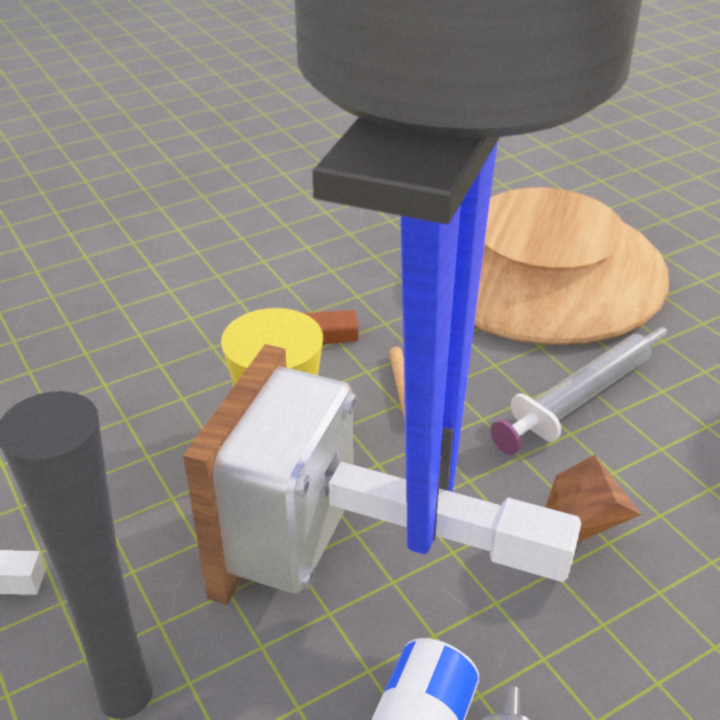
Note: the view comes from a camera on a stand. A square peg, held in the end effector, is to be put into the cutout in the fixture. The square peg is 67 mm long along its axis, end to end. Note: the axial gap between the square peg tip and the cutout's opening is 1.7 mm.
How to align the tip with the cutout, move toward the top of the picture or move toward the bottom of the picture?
up
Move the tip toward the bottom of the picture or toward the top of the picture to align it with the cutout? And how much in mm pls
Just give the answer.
2.6 mm up
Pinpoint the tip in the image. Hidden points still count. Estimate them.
(335, 483)
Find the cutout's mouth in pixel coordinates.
(332, 473)
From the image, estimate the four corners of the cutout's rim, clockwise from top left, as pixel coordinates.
(338, 449), (338, 473), (326, 496), (325, 472)
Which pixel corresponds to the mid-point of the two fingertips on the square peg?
(430, 523)
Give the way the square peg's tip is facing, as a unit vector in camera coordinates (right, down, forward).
[-0.93, -0.22, 0.28]
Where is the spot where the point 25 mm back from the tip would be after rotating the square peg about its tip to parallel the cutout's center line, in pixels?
(420, 507)
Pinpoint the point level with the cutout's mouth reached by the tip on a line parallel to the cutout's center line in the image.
(329, 481)
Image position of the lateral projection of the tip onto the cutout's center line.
(338, 474)
